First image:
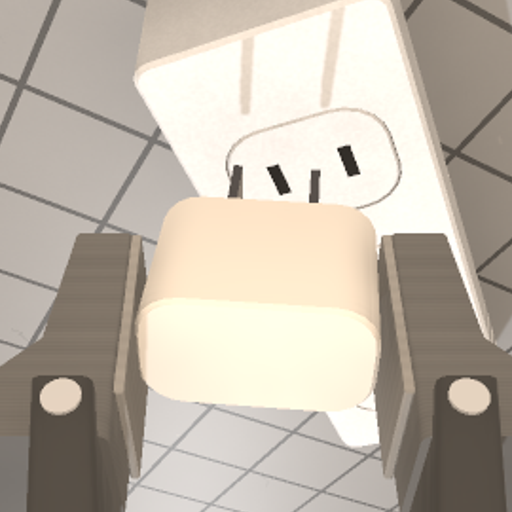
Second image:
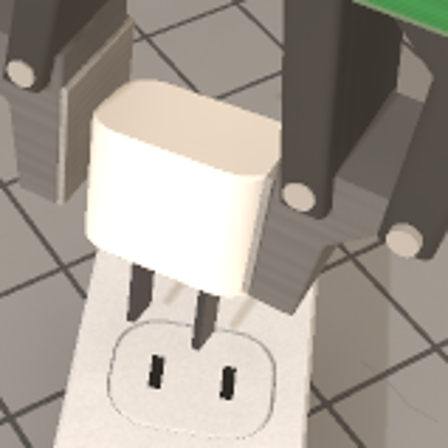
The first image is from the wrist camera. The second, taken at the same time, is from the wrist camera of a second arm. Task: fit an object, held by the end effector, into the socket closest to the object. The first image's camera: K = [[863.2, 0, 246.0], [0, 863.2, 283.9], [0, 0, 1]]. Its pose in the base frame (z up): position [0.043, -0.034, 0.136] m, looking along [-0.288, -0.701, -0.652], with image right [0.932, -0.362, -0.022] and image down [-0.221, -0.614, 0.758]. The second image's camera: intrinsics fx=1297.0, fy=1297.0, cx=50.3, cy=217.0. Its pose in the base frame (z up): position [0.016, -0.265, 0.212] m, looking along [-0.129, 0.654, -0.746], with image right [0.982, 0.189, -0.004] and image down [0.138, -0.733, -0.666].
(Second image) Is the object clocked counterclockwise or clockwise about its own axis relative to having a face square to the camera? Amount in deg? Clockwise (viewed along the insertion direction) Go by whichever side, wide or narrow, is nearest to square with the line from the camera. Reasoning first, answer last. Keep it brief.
Across its tip, its midline runs from (135, 311) to (206, 342)
Square to the camera, that would run from (130, 321) to (210, 332)
So it's rolled about 23° clockwise
=> Clockwise, 23°
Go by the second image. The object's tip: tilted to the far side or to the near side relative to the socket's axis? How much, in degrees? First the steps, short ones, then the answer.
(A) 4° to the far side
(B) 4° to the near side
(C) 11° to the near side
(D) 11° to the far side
If it were straight, the object would be seen about 37° from end-on
It's seen about 48° from end-on
Its back end leans 48 - 37 = 11° to the far side, so its tip points to the near side
=> C
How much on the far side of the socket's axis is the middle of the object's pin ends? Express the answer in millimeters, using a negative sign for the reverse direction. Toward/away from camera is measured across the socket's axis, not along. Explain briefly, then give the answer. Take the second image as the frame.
The second image: tip at (170, 327), socket at (192, 377)
The first image: tip at (276, 182), socket at (313, 170)
Let g be the gap along the axis, d the offset away from the second image's camera, and s the offset to the right in the second image
s ≈ -4.8 mm
In the second image it looks 8.2 mm out along the axis: 0.58 g + 0.82 d + 0.01 s = 8.2
In the first image it looks 1.6 mm out along the axis: 0.67 g - 0.71 d - 0.22 s = 1.6
Solving: g = 6.6 mm, d = 5.4 mm
=> 5.4
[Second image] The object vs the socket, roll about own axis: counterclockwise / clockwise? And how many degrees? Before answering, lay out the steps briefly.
Across its tip, its midline runs from (135, 311) to (206, 342)
Matched to the socket, that would run from (130, 321) to (210, 333)
So it's rolled about 21° clockwise
=> Clockwise, 21°
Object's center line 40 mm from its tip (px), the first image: (257, 347)
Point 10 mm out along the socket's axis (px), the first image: (315, 211)
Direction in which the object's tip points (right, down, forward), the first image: [0.09, -0.63, 0.77]
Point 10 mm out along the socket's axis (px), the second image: (196, 343)
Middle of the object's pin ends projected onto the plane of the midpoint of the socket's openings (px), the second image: (168, 349)
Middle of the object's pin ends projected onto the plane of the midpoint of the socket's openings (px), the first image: (276, 156)
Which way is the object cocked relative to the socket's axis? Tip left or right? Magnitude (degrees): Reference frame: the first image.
Right, 3°
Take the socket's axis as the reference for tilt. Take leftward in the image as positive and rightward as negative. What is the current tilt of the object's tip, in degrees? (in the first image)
-3°
